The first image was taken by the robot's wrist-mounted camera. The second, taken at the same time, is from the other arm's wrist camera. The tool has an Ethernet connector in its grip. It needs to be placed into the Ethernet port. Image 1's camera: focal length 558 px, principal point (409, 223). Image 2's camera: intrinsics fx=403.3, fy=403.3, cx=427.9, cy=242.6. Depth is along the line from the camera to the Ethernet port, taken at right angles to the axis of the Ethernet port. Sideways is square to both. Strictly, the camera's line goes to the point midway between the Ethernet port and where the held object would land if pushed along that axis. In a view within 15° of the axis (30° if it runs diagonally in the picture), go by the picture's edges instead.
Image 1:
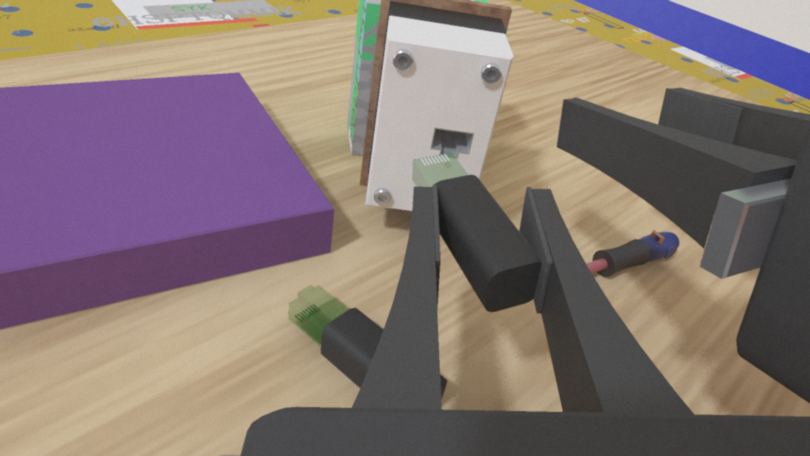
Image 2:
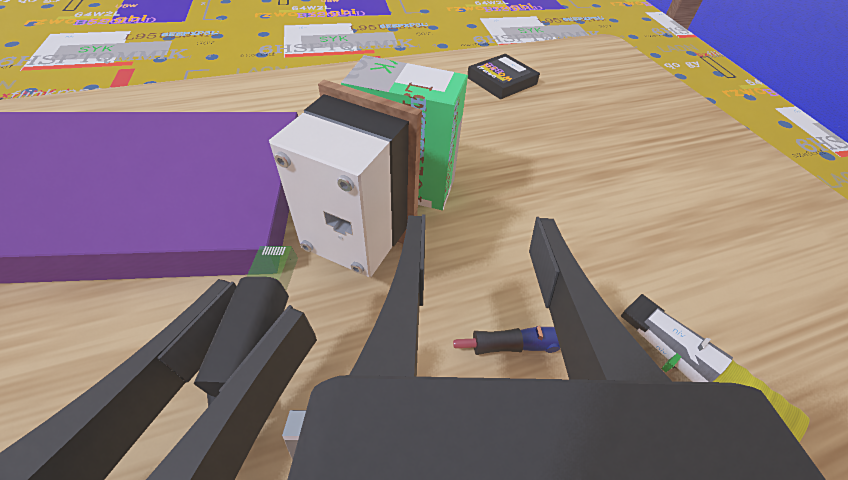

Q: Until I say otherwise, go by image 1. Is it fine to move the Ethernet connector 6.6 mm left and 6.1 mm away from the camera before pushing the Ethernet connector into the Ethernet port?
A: Not yet. That move goes the wrong way. Tilt the Ethernet connector's back end 20° left and 6° towards the camera, pivoting on its tip. Roll it 8° clockwise, as seen from its back end. Shift the Ethernet connector 6.6 mm right and 6.1 mm away from the camera. Then slide it straight in.
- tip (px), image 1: (431, 165)
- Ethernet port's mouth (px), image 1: (452, 141)
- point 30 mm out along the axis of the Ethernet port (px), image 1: (457, 193)
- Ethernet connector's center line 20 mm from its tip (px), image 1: (460, 208)
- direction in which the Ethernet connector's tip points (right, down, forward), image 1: [-0.34, -0.62, 0.71]
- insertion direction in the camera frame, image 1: [0.01, -0.60, 0.80]
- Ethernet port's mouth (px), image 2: (338, 223)
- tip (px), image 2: (279, 251)
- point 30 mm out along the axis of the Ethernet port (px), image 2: (289, 279)
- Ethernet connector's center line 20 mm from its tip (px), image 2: (260, 300)
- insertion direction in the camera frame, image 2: [0.43, -0.68, 0.60]
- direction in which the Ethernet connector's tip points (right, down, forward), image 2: [0.07, -0.77, 0.63]
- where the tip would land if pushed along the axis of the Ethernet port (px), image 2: (319, 208)
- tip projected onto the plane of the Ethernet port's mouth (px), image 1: (430, 125)

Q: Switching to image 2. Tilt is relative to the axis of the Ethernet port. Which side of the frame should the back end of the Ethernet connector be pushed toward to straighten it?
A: Left

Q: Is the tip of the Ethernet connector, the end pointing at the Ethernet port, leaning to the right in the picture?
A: No
